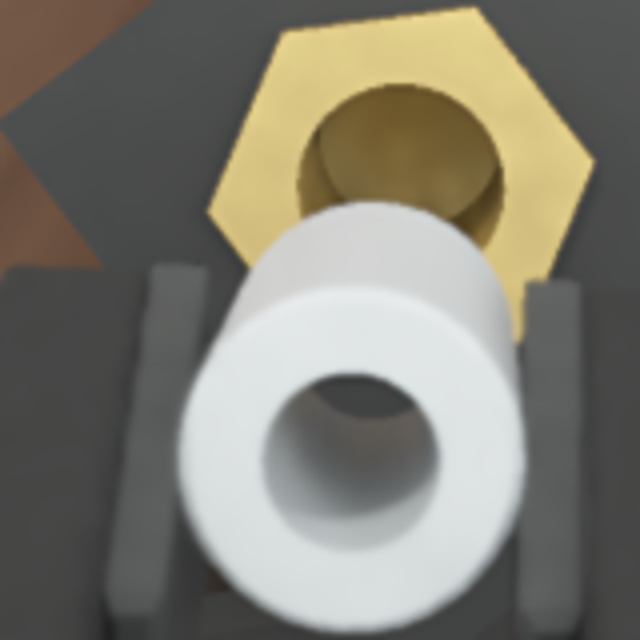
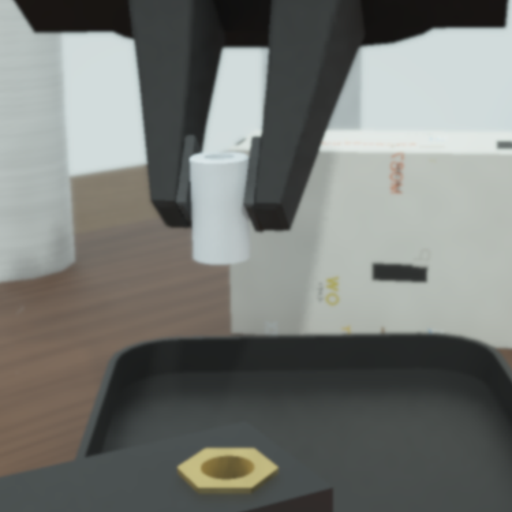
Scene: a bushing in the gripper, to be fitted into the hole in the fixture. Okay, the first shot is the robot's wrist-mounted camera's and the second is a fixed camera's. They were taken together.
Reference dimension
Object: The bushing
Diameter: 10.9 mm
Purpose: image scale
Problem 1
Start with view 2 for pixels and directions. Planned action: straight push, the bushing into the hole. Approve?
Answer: Yes. It's lined up and straight, so guide it straight in.

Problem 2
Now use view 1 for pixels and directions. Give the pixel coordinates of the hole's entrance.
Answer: (400, 187)

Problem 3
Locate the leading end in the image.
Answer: (372, 345)

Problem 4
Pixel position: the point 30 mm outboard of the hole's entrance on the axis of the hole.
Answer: (383, 281)

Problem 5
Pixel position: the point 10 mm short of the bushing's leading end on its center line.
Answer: (362, 400)

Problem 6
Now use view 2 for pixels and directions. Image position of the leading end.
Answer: (221, 256)

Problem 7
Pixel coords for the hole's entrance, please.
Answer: (227, 467)

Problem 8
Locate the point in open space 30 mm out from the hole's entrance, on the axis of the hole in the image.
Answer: (223, 328)

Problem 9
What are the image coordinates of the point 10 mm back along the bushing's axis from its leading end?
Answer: (220, 205)

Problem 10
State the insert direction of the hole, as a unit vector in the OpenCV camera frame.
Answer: [0.02, 0.95, 0.32]

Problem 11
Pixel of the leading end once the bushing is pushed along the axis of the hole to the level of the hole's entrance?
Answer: (227, 467)

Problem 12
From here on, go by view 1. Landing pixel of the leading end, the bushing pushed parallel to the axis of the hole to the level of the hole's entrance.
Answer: (401, 187)
